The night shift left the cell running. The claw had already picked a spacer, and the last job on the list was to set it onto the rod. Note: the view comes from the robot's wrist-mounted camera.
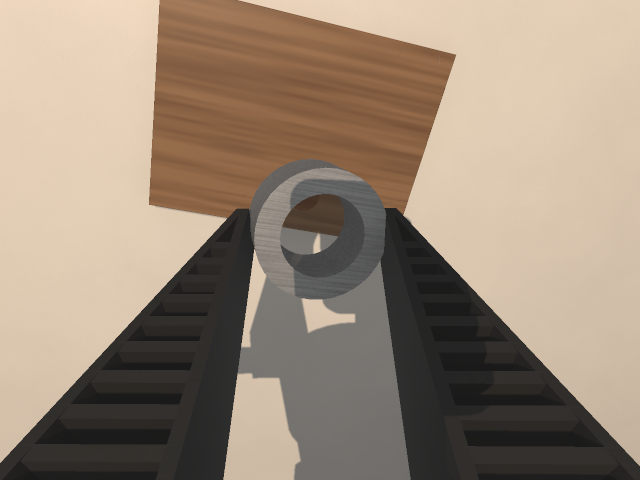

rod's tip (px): (303, 195)
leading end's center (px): (308, 219)
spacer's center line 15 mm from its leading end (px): (320, 233)
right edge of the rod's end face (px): (319, 193)
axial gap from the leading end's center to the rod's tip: 23.8 mm
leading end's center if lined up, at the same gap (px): (308, 221)
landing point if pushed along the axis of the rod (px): (303, 193)
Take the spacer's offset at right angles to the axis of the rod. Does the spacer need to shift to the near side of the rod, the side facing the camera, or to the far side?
far
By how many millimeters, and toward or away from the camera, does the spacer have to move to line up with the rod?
0.9 mm away from the camera.
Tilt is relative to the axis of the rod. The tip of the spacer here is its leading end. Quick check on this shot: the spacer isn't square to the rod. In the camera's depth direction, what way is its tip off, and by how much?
Away from the camera, 6°
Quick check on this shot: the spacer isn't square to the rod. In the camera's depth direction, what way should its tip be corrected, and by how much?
Toward the camera, 6°
